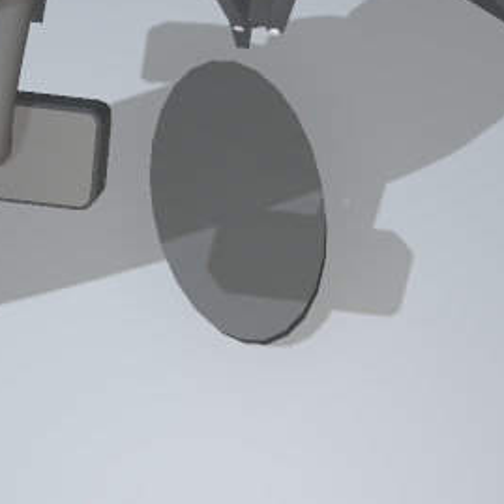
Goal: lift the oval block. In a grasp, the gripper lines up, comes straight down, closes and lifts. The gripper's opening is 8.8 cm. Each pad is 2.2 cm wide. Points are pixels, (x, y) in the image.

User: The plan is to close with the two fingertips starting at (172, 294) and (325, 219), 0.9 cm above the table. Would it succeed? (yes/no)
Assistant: no
